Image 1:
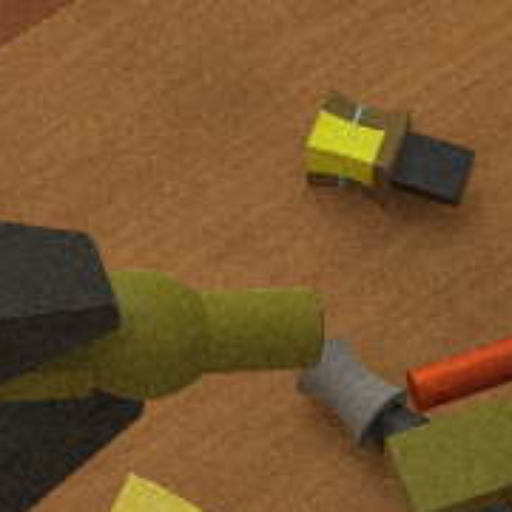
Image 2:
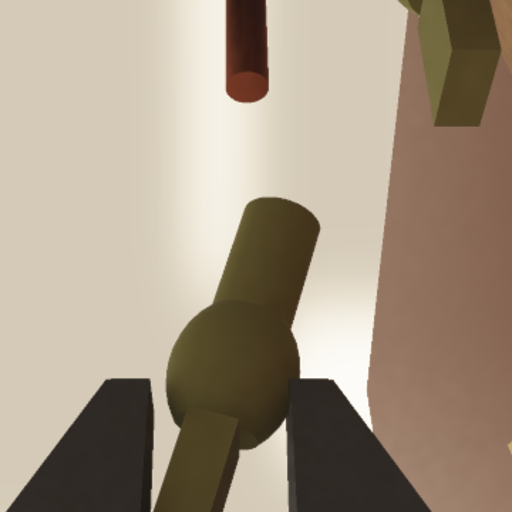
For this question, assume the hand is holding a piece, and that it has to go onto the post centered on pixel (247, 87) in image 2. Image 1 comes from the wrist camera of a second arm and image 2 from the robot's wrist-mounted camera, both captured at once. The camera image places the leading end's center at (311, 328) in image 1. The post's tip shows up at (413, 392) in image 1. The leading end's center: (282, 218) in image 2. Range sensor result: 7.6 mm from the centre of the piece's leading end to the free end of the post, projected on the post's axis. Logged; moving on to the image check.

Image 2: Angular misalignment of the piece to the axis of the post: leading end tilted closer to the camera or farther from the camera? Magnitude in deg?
Closer, 6 degrees
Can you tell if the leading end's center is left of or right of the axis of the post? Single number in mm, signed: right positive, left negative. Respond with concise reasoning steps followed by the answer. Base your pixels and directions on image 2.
Leading end at (282, 218), post at (247, 87)
Gap along the axis ≈ 7.6 mm
Pushed straight on, it lands at (280, 171)
Its miss has a component of 31.2 px right
Scale that way ≈ 8.14 px/mm
Offset = 31.2 / 8.14 = 3.8 mm
Final answer: 3.8
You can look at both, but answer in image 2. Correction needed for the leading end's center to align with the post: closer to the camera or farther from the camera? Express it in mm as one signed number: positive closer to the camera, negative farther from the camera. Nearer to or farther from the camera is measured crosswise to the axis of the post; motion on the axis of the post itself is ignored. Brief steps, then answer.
Image 2: leading end at (282, 218), post at (247, 87)
Image 1: leading end at (311, 328), post at (413, 392)
Let g be the gap along the axis, d the offset away from image 2's camera, and s the offset to the right in image 2
s ≈ 3.8 mm
In image 2 it looks 16.1 mm out along the axis: 0.71 g + 0.71 d - 0.02 s = 16.1
In image 1 it looks -11.4 mm across the axis (down is positive): -0.87 d + 0.49 s = -11.4
Solving: g = 7.5 mm, d = 15.2 mm
Final answer: 15.2
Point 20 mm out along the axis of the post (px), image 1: (257, 445)
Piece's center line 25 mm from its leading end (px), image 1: (114, 336)
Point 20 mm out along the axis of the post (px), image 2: (249, 223)
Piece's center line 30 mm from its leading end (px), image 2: (211, 442)
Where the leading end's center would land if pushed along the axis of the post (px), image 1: (368, 309)
